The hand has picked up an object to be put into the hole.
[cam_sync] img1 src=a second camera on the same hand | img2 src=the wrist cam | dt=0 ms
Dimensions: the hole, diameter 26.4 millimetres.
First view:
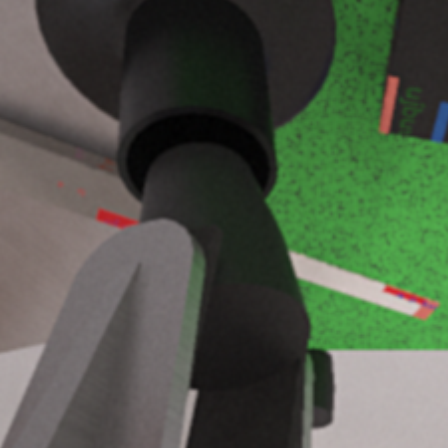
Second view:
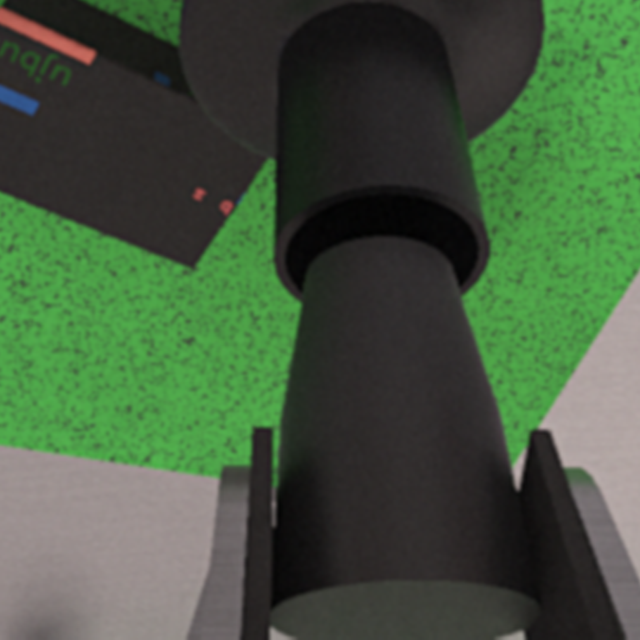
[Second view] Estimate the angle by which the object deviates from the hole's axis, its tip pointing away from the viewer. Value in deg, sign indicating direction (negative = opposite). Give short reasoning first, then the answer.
Tip at (379, 278)
30 mm back along its center line: (396, 523)
If it were straight, that would be at (400, 513)
The difference has a component of 11.1 px away from the viewer
At about 4.09 px/mm, that's 11.1 / 4.09 = 2.7 mm
Its back end leans asin(2.7 / 30) = 5° that way, so its tip points toward the viewer
Final answer: -5
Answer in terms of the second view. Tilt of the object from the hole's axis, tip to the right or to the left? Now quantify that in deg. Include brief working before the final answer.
Tip at (379, 278)
30 mm back along its center line: (396, 523)
If it were straight, that would be at (400, 513)
The difference has a component of 5.1 px to the left
At about 9.43 px/mm, that's 5.1 / 9.43 = 0.5 mm
Its back end leans asin(0.5 / 30) = 1° that way, so its tip points to the right
Final answer: right, 1°
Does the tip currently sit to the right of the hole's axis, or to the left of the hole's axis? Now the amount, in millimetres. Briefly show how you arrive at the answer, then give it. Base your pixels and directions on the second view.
Tip at (379, 278), hole at (381, 259)
Gap along the axis ≈ 3.5 mm
Pushed straight in, it lands at (377, 257)
Its miss has a component of 4.4 px to the left
Scale that way ≈ 7.39 px/mm
Offset = 4.4 / 7.39 = 0.6 mm
Final answer: left, 0.6 mm
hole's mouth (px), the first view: (200, 169)
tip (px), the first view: (201, 184)
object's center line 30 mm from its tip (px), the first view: (220, 300)
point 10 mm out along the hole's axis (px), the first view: (201, 205)
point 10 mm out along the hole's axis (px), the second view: (387, 323)
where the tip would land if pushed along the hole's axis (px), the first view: (200, 172)
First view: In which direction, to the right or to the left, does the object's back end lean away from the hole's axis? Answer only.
right
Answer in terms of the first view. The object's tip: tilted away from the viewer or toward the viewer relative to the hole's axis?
away
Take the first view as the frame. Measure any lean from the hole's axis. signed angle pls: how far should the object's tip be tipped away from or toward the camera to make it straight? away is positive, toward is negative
-3°
